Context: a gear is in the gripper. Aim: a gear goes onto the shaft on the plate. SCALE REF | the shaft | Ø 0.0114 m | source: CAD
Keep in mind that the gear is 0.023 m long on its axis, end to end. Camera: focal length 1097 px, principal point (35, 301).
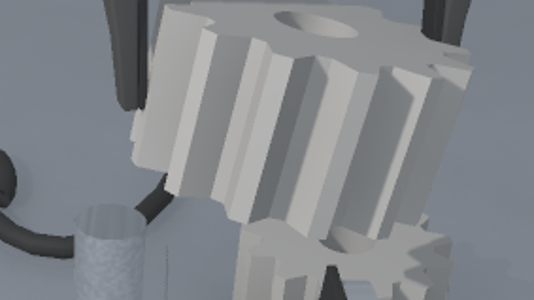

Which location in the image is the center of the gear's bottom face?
(272, 173)
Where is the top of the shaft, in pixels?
(110, 221)
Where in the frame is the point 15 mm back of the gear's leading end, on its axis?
(300, 77)
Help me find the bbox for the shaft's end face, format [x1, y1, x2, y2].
[74, 203, 146, 240]
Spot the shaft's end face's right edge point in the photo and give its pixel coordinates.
(146, 224)
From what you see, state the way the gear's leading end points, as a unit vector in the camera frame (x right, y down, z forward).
[-0.16, 0.86, 0.48]
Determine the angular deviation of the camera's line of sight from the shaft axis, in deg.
60 deg
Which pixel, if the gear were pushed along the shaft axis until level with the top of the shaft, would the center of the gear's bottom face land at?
(264, 236)
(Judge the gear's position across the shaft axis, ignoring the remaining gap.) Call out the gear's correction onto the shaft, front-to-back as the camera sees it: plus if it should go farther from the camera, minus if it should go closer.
+1.1 mm
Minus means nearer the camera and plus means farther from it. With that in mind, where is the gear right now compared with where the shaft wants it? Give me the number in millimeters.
-1.1 mm
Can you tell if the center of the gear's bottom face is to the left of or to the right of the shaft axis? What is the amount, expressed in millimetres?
Right, 24.1 mm
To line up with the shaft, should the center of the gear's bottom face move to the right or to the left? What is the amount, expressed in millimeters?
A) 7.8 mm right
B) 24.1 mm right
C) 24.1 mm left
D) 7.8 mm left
C
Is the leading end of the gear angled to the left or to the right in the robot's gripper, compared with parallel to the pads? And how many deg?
Left, 11 deg
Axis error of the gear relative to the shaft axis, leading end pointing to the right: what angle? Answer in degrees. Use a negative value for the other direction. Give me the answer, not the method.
-9
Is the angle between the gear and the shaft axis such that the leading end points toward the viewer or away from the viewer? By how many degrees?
Toward, 7 deg
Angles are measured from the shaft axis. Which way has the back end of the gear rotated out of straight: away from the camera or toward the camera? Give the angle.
Away from the camera, 7°
